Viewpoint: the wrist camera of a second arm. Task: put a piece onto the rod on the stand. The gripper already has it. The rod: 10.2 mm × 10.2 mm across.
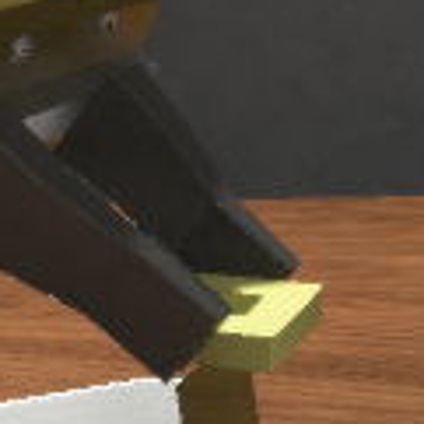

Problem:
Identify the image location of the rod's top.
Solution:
(211, 368)
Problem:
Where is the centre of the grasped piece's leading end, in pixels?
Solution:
(227, 337)
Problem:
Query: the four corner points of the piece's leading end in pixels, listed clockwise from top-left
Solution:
(128, 356), (186, 305), (324, 319), (273, 373)
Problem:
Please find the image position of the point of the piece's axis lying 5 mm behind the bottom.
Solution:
(226, 311)
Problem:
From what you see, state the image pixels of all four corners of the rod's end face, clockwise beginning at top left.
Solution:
(185, 374), (203, 363), (237, 362), (220, 373)
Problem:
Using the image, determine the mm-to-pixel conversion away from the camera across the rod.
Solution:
1.4
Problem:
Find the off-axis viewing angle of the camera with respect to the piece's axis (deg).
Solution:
69°
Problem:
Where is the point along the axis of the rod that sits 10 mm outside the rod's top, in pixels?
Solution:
(202, 315)
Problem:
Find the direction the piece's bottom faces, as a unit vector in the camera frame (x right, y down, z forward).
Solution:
[0.07, 0.94, 0.33]
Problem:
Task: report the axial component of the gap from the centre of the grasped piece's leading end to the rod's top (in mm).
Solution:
5.7 mm
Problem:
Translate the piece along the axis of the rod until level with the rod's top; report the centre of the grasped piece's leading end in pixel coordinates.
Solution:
(232, 368)
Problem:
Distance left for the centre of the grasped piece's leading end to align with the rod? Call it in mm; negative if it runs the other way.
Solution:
3.7
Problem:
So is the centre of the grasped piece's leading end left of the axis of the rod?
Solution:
No
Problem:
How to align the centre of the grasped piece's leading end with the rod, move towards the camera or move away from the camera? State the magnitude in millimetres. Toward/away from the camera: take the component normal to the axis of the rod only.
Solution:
Unclear from this view: somewhere between 3.0 mm towards and 8.0 mm away. A closer look or another angle would help.
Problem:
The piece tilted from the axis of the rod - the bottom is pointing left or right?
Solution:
Left
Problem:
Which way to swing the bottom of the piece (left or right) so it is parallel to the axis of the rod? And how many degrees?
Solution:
Right, 7°
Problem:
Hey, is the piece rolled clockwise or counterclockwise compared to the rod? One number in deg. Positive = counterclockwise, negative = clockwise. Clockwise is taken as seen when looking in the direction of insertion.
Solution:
4
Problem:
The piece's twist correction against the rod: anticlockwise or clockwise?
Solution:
The twist correction is clockwise.
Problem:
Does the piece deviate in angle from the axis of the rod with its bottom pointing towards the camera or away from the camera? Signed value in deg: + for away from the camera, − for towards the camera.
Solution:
8
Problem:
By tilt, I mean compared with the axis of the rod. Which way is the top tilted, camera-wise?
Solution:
Toward the camera.
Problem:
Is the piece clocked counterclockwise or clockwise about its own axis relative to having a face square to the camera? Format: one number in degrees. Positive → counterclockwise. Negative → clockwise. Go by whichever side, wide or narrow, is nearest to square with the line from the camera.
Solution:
-22
